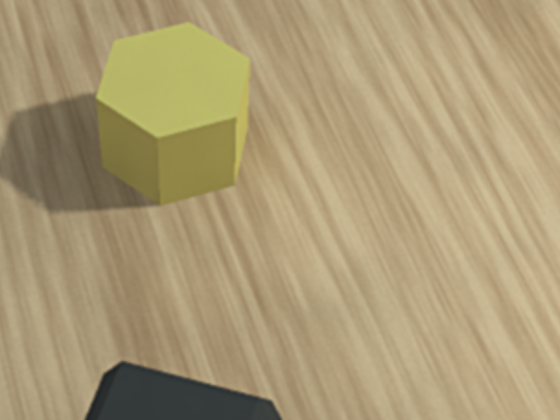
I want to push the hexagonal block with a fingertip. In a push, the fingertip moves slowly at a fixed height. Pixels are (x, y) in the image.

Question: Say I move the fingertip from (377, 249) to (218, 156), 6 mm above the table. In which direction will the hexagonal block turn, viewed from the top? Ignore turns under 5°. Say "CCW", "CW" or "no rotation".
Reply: no rotation
